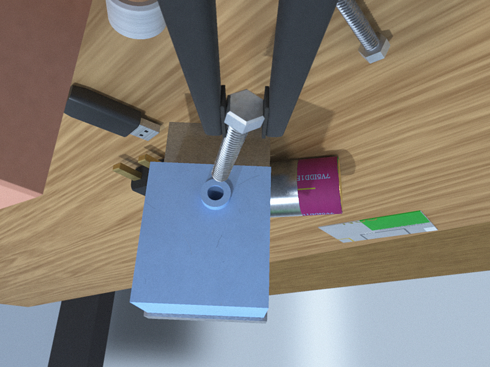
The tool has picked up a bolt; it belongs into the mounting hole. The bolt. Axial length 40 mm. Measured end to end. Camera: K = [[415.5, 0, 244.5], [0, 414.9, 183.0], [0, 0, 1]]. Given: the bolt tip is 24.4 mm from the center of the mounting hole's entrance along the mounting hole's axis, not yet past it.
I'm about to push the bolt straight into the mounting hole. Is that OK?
No. Swing the bolt's rear end 12° left, pivoting on its leading end. Shift the bolt 2.4 mm left and 3.8 mm to the far side. Then push it straight in.

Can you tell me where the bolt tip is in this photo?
[220, 174]

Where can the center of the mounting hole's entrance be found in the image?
[215, 192]

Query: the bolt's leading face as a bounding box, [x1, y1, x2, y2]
[211, 166, 228, 182]

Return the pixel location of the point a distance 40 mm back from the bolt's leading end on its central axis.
[246, 105]

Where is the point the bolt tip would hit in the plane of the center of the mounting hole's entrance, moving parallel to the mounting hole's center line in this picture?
[222, 201]
